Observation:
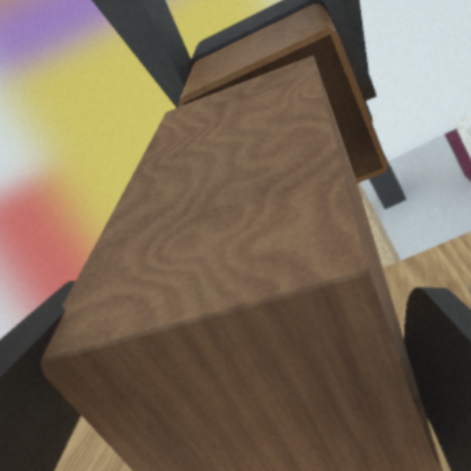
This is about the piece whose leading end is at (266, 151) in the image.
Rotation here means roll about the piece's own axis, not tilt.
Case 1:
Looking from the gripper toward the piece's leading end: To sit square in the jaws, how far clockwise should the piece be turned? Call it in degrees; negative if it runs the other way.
+23
